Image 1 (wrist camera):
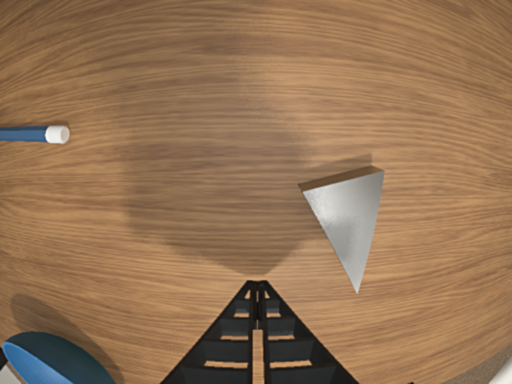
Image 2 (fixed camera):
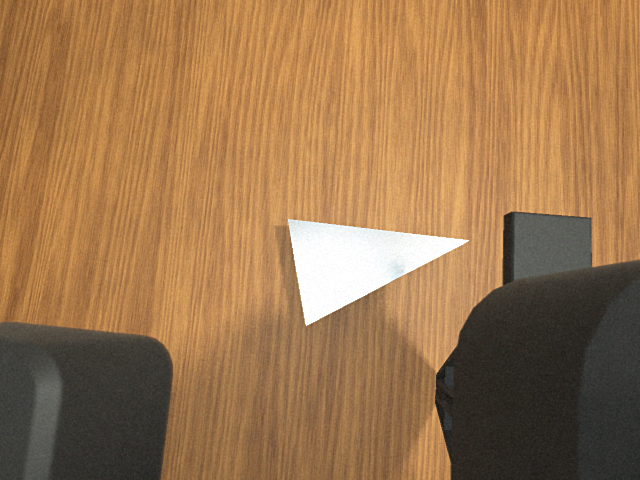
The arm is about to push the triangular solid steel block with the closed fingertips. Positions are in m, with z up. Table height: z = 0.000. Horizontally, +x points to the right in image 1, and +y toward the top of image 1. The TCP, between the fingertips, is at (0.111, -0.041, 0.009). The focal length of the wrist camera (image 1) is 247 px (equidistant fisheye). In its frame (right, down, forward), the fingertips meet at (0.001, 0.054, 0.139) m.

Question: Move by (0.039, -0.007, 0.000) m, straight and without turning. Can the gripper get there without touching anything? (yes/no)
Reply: yes

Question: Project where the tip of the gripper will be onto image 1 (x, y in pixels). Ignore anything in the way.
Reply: (319, 290)

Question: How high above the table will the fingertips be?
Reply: 0.009 m
